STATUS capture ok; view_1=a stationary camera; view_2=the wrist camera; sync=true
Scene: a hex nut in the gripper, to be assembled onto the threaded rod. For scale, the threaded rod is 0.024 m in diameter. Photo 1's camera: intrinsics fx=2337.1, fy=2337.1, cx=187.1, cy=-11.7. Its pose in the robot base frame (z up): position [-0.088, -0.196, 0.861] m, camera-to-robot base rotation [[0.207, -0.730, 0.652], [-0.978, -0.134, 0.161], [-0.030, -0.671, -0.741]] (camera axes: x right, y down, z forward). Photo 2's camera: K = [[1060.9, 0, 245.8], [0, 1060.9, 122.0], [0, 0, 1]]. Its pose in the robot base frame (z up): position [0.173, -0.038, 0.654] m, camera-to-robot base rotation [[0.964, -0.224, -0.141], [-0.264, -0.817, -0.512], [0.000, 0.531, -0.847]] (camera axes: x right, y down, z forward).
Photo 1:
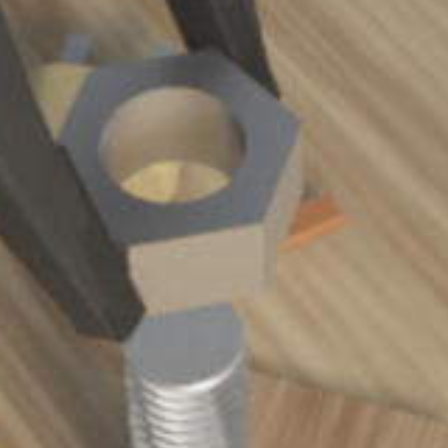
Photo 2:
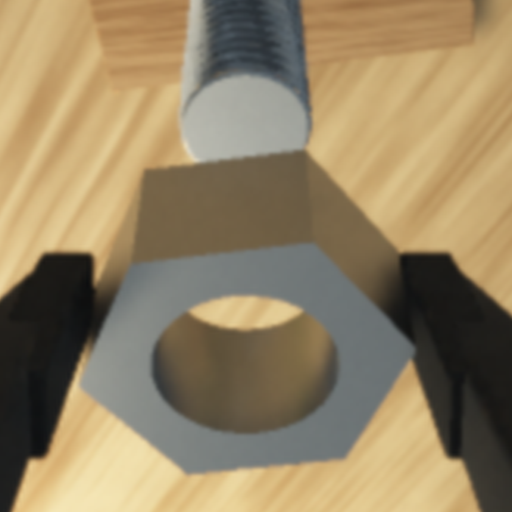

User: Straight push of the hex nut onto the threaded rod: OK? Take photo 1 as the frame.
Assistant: Yes. It's lined up and straight, so push it straight on.
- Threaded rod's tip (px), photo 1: (183, 336)
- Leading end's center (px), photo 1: (177, 217)
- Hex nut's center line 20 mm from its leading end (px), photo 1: (173, 145)
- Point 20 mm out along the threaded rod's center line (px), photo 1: (179, 273)
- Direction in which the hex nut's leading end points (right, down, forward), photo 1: [0.03, 0.67, 0.74]
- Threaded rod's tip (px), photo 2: (245, 129)
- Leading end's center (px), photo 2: (245, 266)
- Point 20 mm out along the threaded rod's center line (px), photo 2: (245, 197)
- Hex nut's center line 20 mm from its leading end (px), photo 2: (245, 366)
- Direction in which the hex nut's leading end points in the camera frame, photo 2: [0.00, -0.53, 0.85]
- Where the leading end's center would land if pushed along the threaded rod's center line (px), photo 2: (245, 130)
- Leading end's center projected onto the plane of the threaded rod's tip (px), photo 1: (183, 336)
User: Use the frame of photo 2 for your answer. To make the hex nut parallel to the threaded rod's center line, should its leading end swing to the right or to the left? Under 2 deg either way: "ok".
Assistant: ok
